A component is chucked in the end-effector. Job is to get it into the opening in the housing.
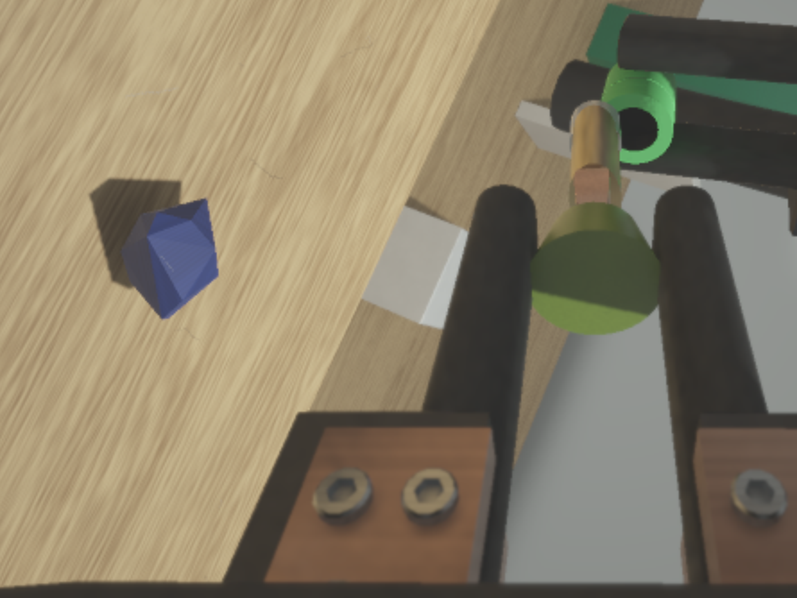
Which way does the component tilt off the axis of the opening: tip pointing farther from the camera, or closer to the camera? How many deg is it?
farther, 2°

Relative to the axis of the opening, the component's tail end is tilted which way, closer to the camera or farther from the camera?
closer

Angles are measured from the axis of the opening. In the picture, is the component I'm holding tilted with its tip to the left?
Yes

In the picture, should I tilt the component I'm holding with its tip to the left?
No

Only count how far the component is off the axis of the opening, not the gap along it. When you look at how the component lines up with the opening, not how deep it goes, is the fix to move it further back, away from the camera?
Yes
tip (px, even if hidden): (595, 122)
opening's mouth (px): (633, 129)
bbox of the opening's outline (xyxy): [609, 107, 658, 151]
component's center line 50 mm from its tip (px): (595, 258)
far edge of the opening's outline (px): (628, 150)
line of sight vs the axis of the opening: 29°
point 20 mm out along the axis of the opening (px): (625, 174)
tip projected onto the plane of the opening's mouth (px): (598, 109)
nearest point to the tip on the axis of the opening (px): (631, 142)
